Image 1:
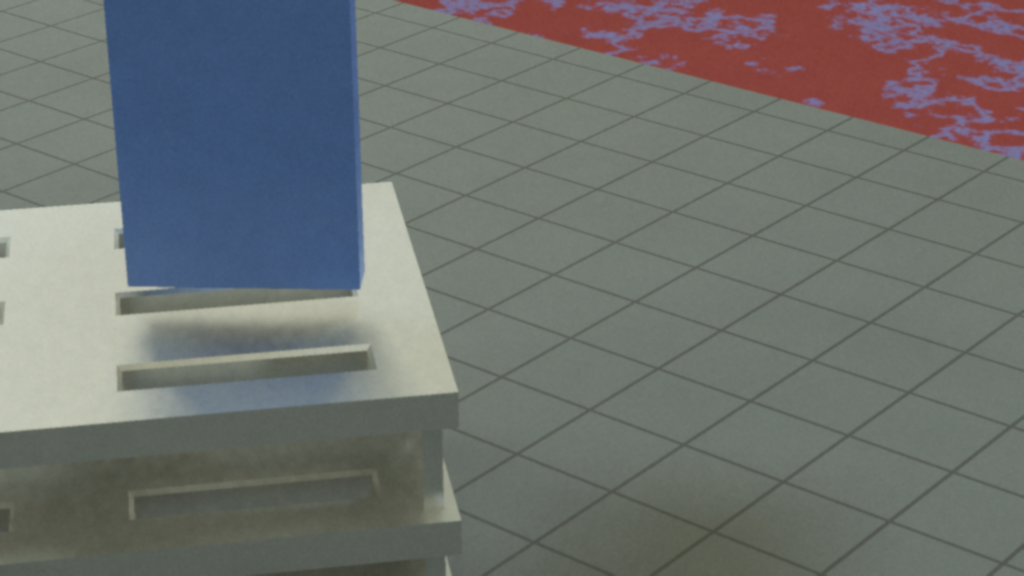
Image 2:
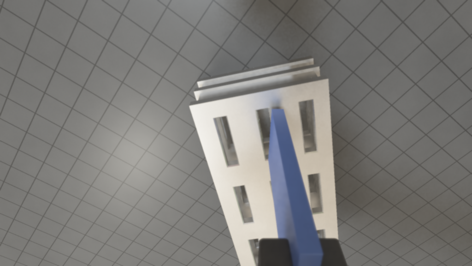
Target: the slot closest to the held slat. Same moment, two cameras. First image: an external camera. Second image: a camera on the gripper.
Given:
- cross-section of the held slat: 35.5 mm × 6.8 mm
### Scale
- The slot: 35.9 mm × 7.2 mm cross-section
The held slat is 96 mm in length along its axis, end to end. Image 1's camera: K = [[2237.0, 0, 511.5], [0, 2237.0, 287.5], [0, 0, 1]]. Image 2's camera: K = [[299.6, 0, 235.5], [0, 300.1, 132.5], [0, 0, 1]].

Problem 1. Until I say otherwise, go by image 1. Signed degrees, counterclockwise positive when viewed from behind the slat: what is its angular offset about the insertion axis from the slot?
-12
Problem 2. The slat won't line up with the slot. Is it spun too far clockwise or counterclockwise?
It's spun 12° too far clockwise.
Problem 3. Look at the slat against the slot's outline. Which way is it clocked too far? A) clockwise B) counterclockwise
A
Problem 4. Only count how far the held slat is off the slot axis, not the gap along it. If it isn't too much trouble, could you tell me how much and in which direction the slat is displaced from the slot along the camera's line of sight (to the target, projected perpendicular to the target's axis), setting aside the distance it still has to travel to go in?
5 mm toward the camera
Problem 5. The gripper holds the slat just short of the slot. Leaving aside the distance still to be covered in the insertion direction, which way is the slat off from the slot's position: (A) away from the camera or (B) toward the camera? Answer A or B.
B
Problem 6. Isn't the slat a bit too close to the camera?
Yes
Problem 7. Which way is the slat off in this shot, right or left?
It's off to the right.
